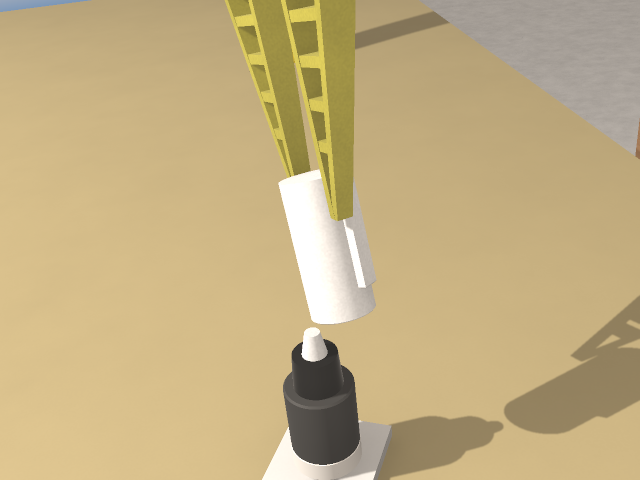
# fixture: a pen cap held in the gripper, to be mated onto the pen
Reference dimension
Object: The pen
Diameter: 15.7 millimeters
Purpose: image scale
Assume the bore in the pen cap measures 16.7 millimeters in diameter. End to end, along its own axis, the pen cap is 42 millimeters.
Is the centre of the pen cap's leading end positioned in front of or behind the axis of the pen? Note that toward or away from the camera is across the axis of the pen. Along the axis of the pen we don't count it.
Behind
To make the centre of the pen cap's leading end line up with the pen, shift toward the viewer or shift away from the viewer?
Toward
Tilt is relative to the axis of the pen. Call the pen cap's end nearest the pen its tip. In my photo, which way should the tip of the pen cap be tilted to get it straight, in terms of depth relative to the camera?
Away from the camera
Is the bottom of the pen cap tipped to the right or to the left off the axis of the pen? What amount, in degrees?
Right, 6.6 degrees
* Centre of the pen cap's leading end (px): (343, 311)
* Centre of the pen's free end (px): (311, 332)
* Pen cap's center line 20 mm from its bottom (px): (328, 247)
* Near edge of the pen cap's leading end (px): (344, 323)
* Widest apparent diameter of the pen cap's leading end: 66 px
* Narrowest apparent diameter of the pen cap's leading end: 21 px
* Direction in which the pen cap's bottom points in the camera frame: [0.22, 0.95, 0.21]
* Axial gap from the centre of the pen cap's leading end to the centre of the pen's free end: 5 mm
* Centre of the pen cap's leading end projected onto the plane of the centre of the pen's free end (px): (344, 324)
